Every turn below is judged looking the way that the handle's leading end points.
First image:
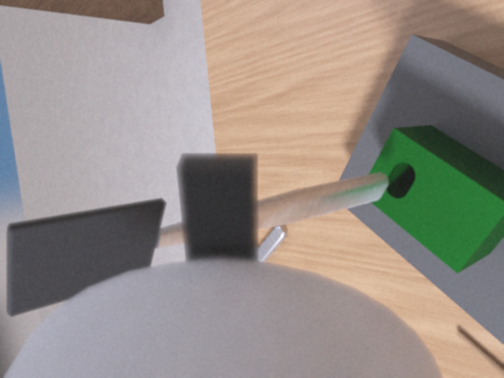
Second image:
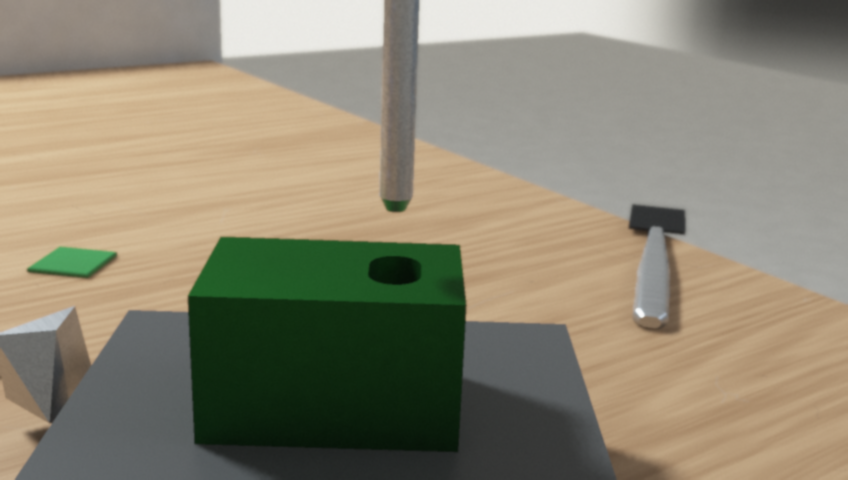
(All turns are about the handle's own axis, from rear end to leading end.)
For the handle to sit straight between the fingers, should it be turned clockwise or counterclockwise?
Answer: counterclockwise
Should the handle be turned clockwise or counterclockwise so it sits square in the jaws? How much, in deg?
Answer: 16° counterclockwise
